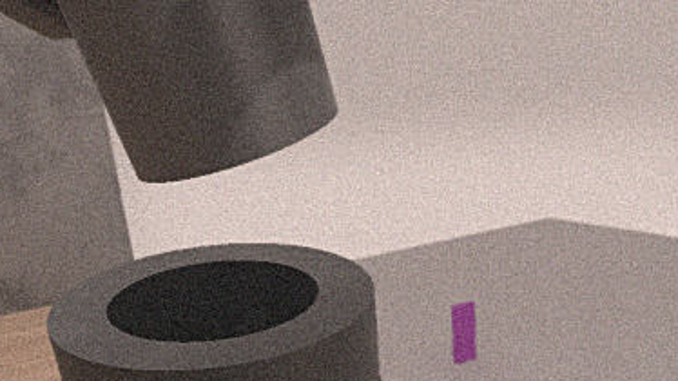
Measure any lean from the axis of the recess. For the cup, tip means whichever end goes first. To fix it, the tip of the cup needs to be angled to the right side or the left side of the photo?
It needs to be angled to the left side.

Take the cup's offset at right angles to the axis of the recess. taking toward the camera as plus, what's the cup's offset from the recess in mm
+3 mm

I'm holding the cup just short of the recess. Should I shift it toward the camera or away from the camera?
I should shift it away from the camera.

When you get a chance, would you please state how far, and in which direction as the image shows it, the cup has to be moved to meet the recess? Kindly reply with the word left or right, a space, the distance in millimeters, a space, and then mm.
left 5 mm

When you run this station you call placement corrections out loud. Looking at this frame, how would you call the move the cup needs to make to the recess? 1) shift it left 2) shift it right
1
